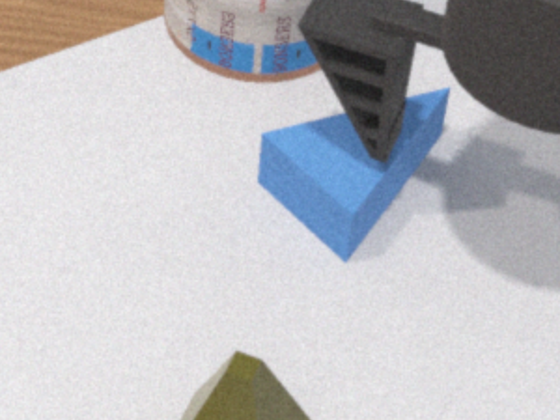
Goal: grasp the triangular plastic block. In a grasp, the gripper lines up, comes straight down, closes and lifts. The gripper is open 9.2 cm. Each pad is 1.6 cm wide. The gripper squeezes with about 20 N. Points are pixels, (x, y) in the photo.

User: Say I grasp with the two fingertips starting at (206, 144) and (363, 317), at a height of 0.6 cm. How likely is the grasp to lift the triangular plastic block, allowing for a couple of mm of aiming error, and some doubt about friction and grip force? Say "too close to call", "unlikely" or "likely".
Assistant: too close to call
